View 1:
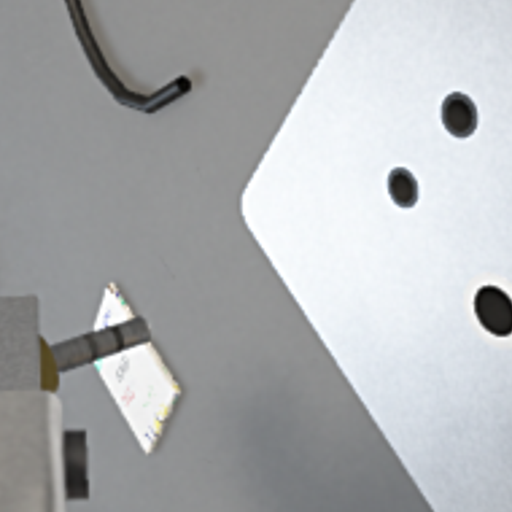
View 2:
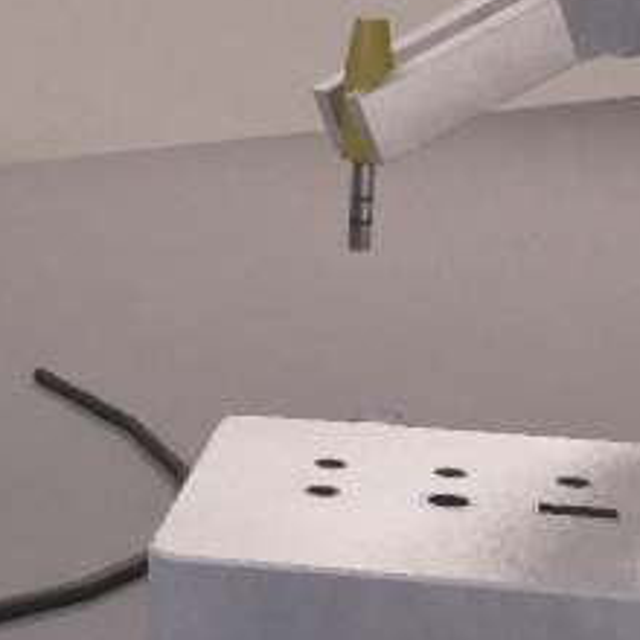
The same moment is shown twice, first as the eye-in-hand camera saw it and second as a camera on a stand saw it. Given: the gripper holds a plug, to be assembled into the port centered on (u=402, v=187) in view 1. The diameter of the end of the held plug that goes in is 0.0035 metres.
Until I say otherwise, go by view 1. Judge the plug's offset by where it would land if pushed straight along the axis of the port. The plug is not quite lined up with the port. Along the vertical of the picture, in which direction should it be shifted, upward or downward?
Upward
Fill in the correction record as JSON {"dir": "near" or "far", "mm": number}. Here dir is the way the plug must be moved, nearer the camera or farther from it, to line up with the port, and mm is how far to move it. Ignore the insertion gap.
{"dir": "near", "mm": 5.4}
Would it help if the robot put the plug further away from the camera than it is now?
No
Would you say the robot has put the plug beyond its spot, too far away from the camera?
Yes
